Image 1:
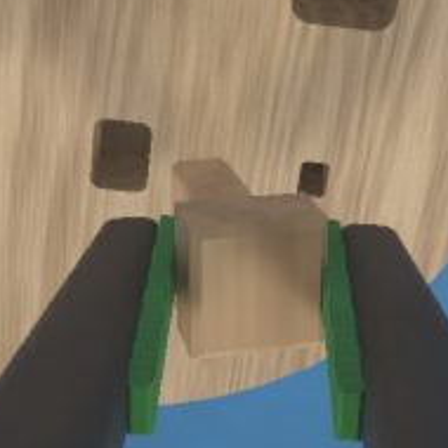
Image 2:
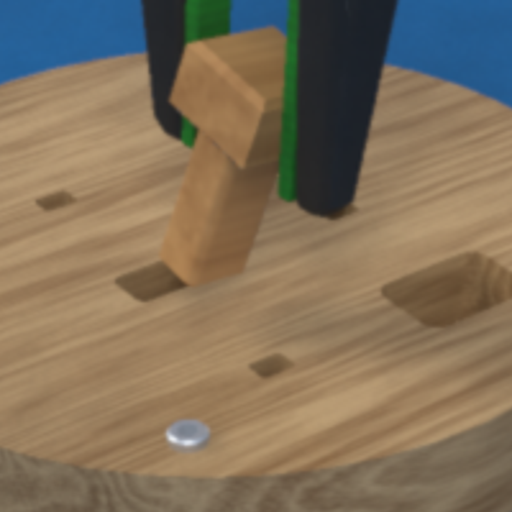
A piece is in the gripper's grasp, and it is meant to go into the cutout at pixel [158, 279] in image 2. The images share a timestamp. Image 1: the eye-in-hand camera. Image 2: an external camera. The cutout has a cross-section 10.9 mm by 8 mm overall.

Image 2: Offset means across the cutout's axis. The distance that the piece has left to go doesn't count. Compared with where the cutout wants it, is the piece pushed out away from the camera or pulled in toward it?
Pulled in

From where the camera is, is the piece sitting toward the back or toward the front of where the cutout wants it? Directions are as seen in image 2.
front

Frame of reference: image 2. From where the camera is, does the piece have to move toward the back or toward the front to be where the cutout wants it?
back

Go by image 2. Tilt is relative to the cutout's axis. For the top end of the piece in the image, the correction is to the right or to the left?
left

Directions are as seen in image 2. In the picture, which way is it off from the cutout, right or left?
right

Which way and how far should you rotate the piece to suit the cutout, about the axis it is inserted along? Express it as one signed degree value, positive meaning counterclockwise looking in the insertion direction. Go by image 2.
-6°

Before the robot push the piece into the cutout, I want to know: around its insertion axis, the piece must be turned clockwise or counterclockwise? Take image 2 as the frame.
Clockwise

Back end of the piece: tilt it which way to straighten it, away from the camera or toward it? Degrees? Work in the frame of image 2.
Away from the camera, 5°

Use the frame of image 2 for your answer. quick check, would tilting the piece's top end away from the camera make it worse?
no
